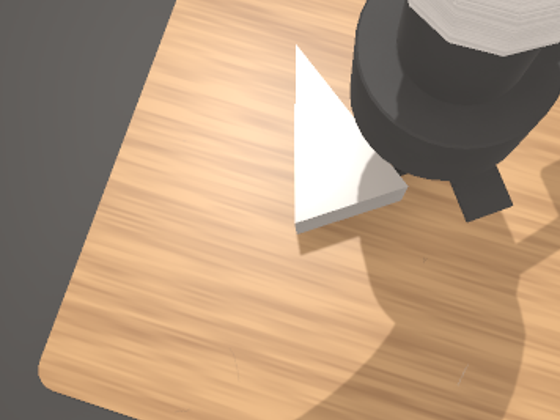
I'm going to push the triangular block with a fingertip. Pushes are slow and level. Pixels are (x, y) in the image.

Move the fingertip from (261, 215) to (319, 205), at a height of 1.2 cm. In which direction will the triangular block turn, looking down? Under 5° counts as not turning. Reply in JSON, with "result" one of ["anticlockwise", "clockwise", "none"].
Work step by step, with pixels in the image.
In the image, it goes mostly right.
The center of mass is at (331, 158).
The push's line passes below the center of mass.
Pushing right, below the center of mass, turns it counterclockwise.
Answer: {"result": "anticlockwise"}
